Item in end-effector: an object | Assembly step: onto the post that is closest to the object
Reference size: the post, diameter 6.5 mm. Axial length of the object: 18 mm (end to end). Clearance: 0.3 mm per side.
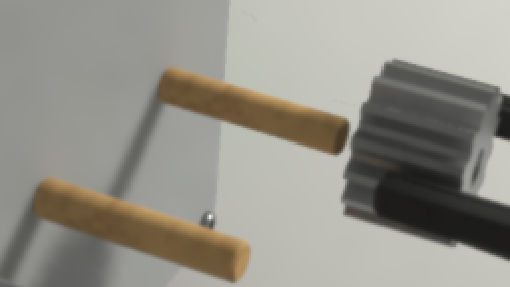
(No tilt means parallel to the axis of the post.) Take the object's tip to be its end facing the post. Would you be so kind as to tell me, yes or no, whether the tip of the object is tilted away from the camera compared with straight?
No
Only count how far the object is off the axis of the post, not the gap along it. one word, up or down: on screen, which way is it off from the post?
up
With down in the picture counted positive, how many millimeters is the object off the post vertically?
-1 mm
